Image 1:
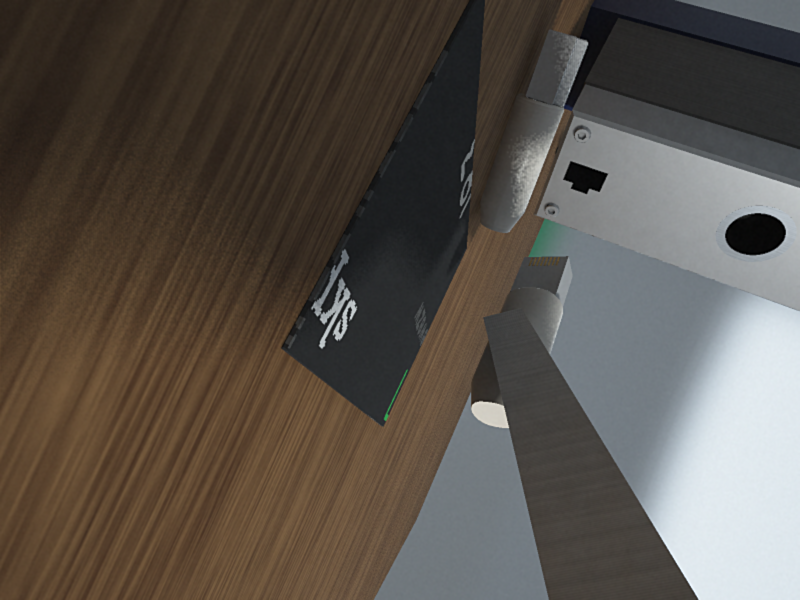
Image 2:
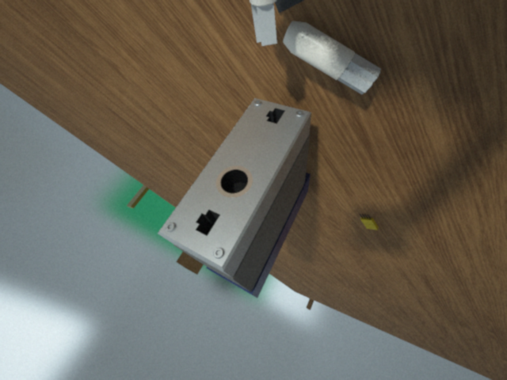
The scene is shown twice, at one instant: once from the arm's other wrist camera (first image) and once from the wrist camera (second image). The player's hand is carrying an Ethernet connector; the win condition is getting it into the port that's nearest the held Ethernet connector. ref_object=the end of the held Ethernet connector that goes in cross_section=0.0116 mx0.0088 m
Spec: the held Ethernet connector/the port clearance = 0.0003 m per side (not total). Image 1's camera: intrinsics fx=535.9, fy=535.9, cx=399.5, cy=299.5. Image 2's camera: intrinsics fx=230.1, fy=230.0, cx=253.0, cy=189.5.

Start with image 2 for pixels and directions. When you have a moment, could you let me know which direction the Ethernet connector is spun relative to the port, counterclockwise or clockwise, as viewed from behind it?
Counterclockwise

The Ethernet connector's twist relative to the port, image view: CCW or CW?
CCW

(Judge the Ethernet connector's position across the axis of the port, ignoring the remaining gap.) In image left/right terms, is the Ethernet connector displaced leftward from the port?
Yes
